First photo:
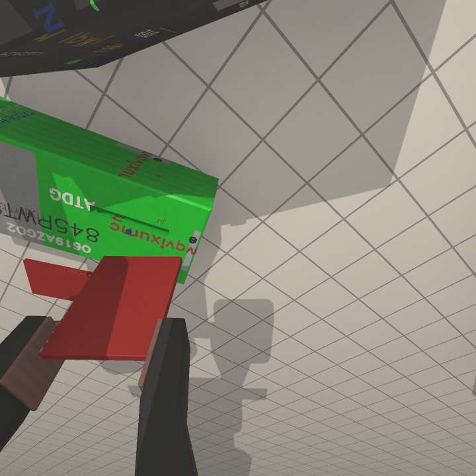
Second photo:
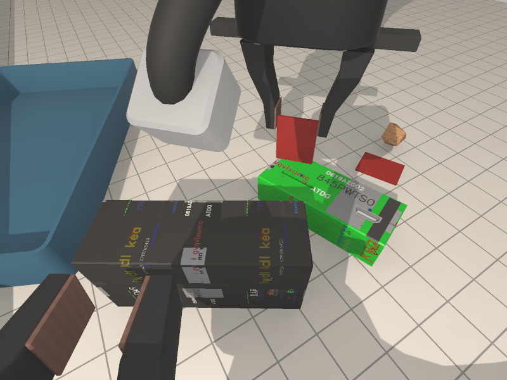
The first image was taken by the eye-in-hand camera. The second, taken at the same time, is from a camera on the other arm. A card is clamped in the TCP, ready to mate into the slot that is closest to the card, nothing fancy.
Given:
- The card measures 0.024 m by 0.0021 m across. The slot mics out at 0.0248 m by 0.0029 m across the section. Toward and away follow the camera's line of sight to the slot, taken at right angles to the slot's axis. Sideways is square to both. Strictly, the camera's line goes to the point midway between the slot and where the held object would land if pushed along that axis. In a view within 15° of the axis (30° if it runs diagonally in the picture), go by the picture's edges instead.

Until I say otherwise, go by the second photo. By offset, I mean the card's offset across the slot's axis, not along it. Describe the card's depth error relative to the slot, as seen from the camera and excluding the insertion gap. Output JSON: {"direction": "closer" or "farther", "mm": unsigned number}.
{"direction": "farther", "mm": 8.8}

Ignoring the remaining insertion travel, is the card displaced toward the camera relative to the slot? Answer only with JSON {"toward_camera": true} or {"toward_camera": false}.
{"toward_camera": false}

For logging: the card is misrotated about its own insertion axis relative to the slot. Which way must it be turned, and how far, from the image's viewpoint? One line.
clockwise 21 degrees

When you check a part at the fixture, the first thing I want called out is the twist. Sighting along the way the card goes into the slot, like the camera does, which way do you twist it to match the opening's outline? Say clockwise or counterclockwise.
clockwise

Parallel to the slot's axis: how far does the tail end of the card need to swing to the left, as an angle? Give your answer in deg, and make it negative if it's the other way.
-1
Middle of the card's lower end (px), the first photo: (143, 258)
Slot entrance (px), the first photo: (130, 221)
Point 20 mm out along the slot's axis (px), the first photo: (101, 263)
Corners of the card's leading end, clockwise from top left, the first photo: (104, 255), (181, 256), (182, 261), (106, 260)
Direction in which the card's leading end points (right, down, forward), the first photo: [0.01, -0.59, 0.81]
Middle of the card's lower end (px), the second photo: (293, 160)
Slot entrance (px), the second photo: (298, 179)
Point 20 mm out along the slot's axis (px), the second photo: (301, 156)
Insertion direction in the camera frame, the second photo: [0.02, 0.67, 0.74]
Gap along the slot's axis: 8.3 mm
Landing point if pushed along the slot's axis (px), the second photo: (292, 169)
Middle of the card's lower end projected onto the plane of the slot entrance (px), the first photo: (151, 242)
